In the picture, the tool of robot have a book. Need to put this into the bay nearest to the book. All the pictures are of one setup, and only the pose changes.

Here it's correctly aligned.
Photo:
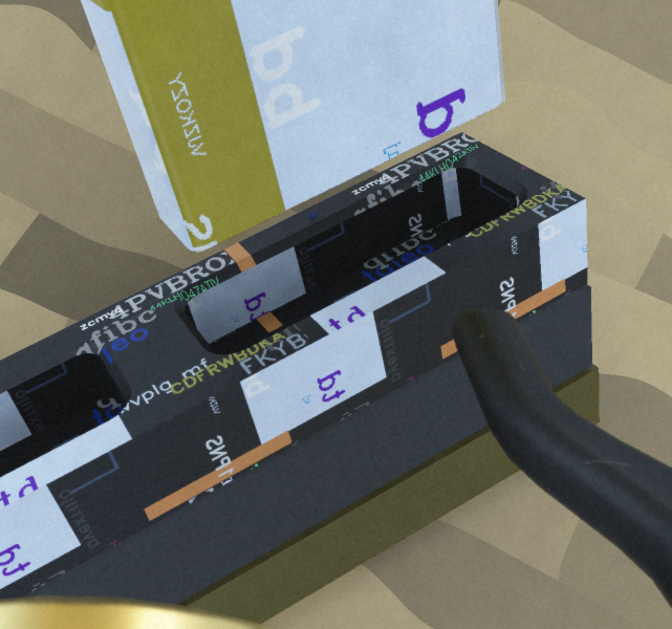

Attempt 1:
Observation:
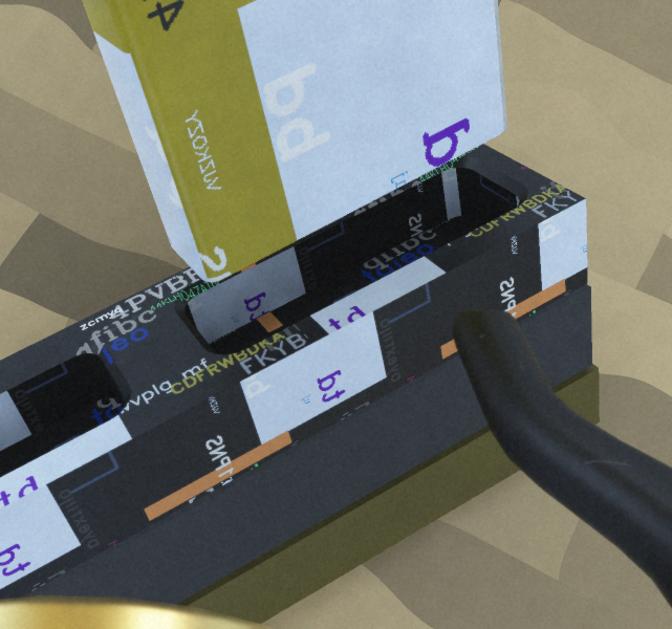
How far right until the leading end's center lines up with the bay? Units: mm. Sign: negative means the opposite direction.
-0.3
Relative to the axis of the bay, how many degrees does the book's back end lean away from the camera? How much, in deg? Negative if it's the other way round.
0
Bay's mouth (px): [350, 247]
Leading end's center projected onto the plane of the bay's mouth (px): [351, 247]
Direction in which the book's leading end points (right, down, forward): [0.25, 0.75, 0.61]

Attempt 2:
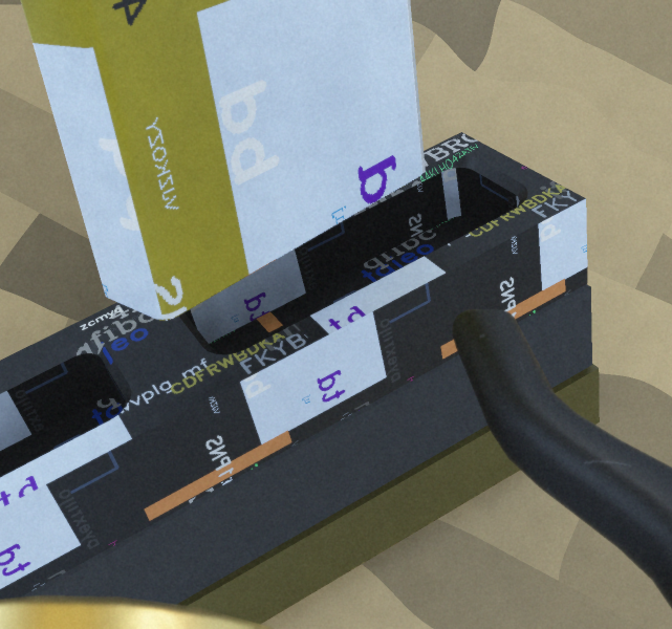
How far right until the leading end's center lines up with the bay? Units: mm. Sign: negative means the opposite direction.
15.2
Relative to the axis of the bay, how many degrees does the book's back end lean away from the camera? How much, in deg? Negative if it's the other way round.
9
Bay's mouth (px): [350, 247]
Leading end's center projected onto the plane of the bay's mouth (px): [291, 292]
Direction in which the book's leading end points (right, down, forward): [0.18, 0.86, 0.48]

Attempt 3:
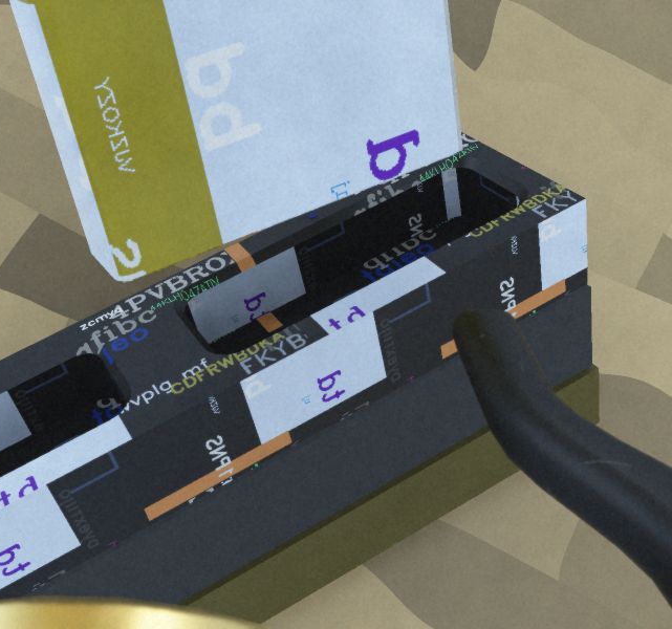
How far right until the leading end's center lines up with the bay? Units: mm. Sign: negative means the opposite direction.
12.6
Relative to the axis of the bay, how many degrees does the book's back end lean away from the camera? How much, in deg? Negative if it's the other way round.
10
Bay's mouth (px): [350, 247]
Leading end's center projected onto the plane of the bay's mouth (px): [304, 298]
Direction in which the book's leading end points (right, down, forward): [0.21, 0.85, 0.47]
